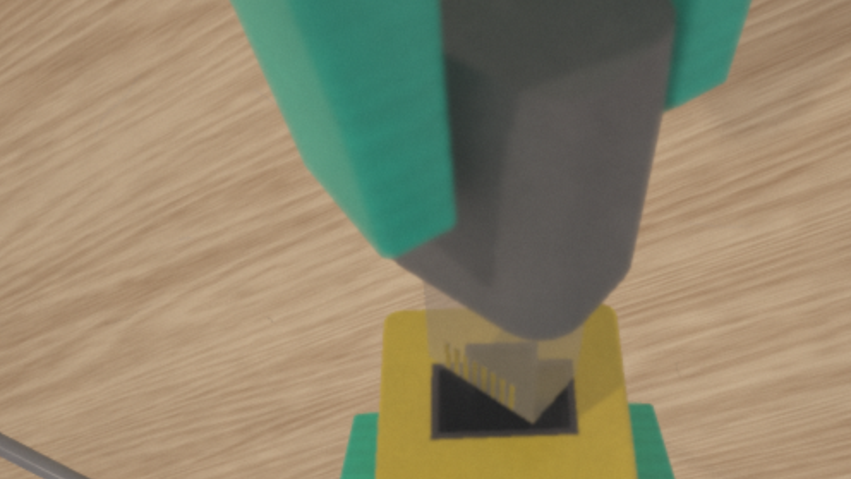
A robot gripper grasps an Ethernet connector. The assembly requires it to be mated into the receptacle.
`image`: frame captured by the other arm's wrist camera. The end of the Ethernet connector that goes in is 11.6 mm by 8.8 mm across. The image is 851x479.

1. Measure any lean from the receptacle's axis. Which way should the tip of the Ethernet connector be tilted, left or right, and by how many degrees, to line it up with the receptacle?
Right, 2 degrees
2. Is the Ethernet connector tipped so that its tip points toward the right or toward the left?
Its tip points toward the left.
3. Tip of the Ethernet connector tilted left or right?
Left
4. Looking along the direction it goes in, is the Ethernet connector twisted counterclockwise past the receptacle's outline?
No.
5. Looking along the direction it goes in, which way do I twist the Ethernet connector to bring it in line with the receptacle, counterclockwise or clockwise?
Twist it 39° counterclockwise.
